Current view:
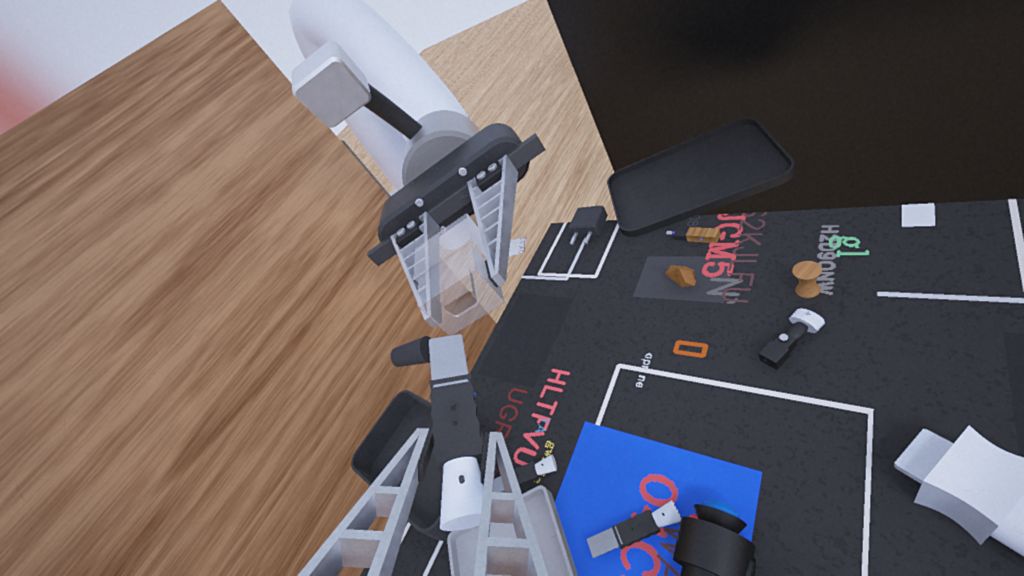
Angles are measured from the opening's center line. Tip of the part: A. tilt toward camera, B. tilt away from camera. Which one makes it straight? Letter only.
B
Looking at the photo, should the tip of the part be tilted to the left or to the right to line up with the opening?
To the right.
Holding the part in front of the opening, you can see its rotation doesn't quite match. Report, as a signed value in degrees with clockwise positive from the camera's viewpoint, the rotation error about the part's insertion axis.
+31 degrees
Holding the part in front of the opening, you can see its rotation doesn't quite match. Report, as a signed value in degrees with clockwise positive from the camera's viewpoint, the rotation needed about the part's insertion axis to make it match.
-31 degrees
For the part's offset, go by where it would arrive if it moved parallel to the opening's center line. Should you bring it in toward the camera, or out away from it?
In toward the camera
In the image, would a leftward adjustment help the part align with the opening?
No
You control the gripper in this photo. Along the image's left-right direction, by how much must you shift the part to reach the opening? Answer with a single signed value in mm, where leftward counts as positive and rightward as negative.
-7.4 mm
